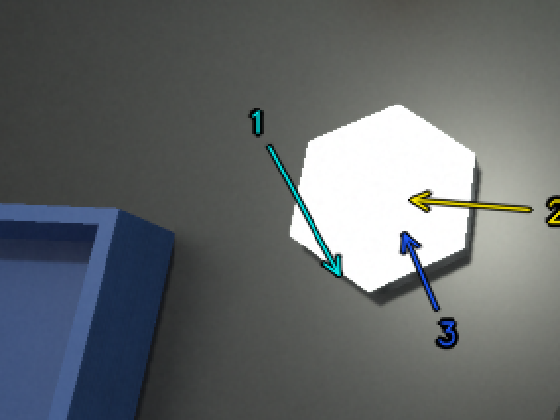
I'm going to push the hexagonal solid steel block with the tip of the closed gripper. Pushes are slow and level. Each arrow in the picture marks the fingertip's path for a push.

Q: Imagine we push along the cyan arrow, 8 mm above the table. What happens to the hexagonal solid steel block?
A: It slides, and turns counterclockwise by about 30° (seen from above).
